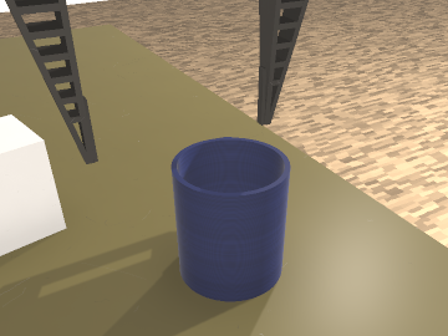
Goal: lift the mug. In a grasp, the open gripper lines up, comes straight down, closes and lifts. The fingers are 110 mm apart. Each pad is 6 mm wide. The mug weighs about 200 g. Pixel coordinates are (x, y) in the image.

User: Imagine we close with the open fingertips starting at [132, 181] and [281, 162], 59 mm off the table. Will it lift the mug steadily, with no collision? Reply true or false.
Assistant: true
